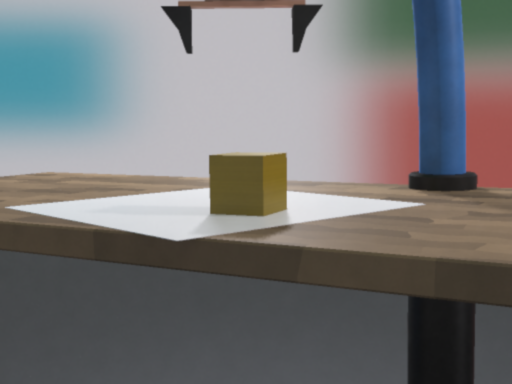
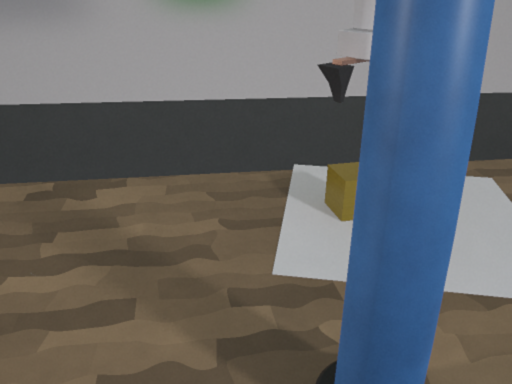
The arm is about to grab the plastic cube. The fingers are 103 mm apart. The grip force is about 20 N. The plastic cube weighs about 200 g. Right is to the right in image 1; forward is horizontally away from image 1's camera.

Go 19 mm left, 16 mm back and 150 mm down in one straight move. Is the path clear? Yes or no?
No
